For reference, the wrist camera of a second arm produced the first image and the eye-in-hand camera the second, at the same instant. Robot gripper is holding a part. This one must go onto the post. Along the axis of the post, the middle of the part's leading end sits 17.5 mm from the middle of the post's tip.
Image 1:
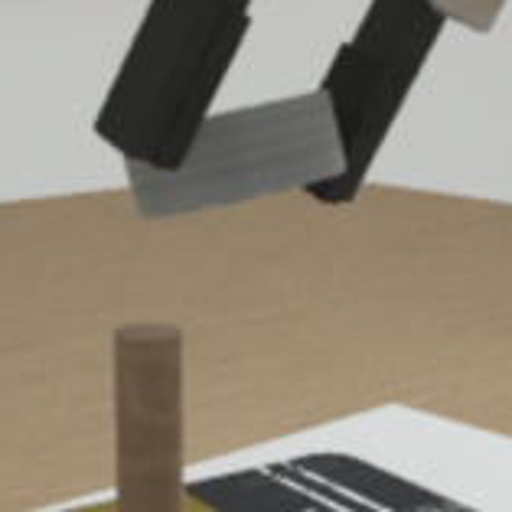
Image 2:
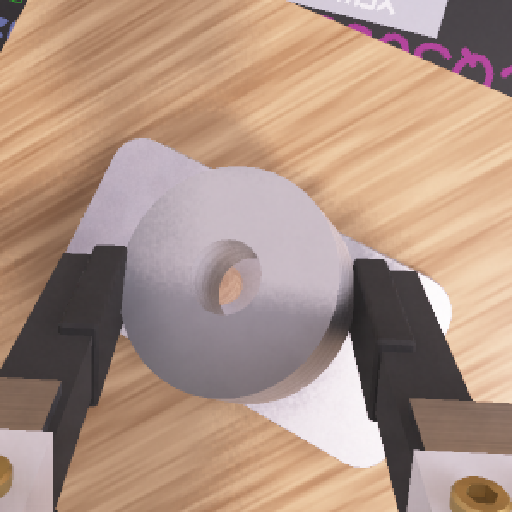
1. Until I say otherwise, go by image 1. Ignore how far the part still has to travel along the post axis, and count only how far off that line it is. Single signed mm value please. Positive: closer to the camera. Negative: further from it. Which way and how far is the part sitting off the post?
-20.8
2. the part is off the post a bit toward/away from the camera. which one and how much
away, 20.8 mm
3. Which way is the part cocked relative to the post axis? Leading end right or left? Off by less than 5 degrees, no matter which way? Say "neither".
Right
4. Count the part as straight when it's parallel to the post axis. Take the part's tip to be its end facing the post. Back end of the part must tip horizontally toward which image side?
Right
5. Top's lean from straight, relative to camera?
4° away from the camera.
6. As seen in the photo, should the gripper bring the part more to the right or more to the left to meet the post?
It should bring it more to the left.
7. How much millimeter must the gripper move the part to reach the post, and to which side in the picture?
14.2 mm to the left
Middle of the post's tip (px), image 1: (148, 331)
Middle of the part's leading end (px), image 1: (241, 192)
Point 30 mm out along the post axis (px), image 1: (146, 126)
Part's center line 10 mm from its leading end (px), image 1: (227, 131)
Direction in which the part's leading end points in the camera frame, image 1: [0.23, 0.96, 0.16]
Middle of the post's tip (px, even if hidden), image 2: (139, 299)
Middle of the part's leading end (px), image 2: (251, 292)
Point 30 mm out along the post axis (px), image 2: (72, 311)
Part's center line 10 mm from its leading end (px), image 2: (232, 280)
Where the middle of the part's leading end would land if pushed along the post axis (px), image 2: (271, 287)
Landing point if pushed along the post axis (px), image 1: (240, 300)
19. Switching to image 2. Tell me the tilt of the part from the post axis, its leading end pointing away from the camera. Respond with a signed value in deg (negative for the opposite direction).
-3
